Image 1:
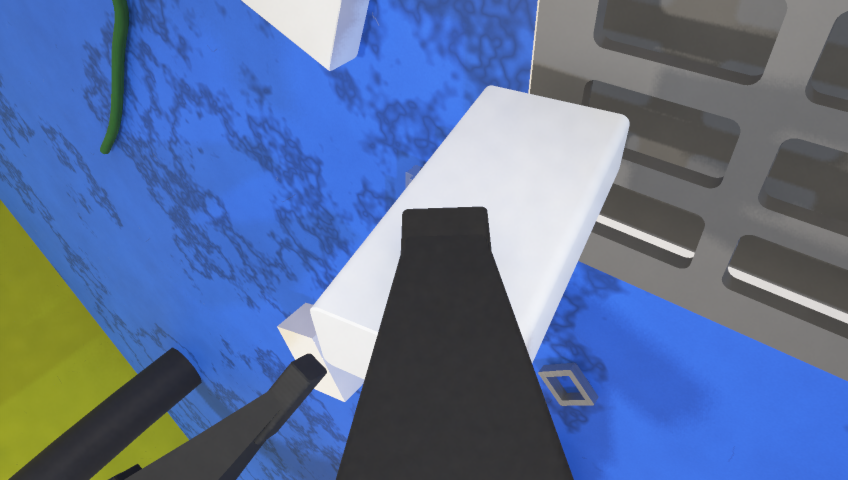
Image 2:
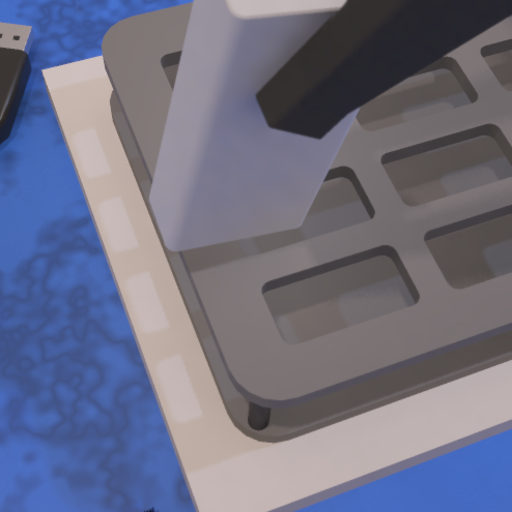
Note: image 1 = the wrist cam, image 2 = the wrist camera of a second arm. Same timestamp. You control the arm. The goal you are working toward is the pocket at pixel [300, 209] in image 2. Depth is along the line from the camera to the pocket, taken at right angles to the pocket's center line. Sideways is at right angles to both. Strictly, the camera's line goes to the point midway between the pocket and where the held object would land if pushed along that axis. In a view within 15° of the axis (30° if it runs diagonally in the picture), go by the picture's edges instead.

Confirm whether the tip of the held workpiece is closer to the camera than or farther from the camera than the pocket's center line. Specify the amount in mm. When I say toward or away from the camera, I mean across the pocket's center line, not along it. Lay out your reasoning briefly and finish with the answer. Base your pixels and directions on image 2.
Image 2: tip at [226, 210], pocket at [300, 209]
Image 1: tip at [551, 129], pocket at [650, 133]
Let g be the gap along the axis, d the offset away from image 2's camera, and s the offset to the right in image 2
s ≈ -16.6 mm
In image 2 it looks -2.6 mm out along the axis: 0.57 g + 0.82 d + 0.06 s = -2.6
In image 1 it looks 12.0 mm out along the axis: 0.55 g - 0.84 d + 0.03 s = 12.0
Solving: g = 9.6 mm, d = -8.6 mm
Answer: closer, 8.6 mm
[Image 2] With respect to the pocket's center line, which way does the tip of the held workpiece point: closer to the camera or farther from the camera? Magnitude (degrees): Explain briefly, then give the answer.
If it were straight, the held workpiece would be seen about 34° from end-on
It's seen about 36° from end-on
Its rear end leans 36 - 34 = 2° farther from the camera, so its tip points closer to the camera
Answer: closer, 2 degrees
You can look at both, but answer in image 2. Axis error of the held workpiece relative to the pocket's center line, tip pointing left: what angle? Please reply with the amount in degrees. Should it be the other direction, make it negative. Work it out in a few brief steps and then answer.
Tip at [226, 210]
50 mm back along its center line: [283, 54]
If it were straight, that would be at [230, 49]
The difference has a component of 53.3 px right
At about 5.74 px/mm, that's 53.3 / 5.74 = 9.3 mm
Its rear end leans asin(9.3 / 50) = 11° that way, so its tip points left
Answer: +11
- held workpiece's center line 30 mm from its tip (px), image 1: [499, 213]
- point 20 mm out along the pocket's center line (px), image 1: [611, 178]
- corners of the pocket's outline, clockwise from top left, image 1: [586, 77], [744, 122], [718, 191], [574, 142]
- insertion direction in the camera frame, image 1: [0.61, -0.54, 0.58]
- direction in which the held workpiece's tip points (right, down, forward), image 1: [0.46, -0.65, 0.61]
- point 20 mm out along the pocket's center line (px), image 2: [307, 157]
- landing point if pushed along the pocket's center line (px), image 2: [226, 234]
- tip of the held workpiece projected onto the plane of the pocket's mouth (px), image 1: [571, 111]
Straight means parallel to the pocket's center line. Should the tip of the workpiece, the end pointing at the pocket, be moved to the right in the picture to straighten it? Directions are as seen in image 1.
Yes
